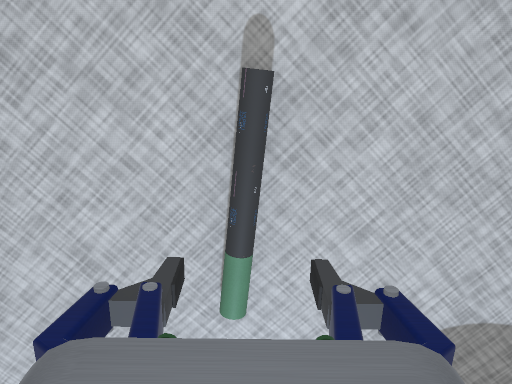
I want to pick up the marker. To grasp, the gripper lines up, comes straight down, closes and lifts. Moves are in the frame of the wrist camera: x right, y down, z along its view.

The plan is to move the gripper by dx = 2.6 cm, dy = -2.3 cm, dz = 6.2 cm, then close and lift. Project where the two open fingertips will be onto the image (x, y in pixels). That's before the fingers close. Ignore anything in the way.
[254, 203] and [342, 205]

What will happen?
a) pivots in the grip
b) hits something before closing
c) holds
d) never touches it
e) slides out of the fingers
b
